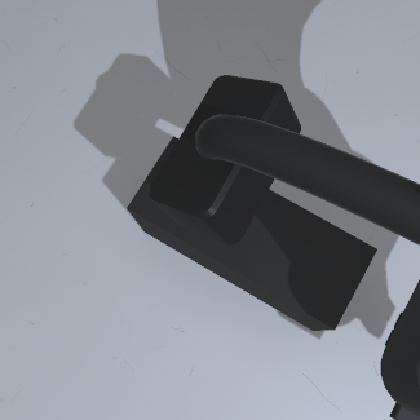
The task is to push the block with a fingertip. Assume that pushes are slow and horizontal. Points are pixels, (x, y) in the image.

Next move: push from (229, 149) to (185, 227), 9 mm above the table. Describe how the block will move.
It slides, and turns counterclockwise by about 40° (seen from above).

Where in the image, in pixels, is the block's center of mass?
(247, 239)

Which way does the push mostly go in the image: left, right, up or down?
down
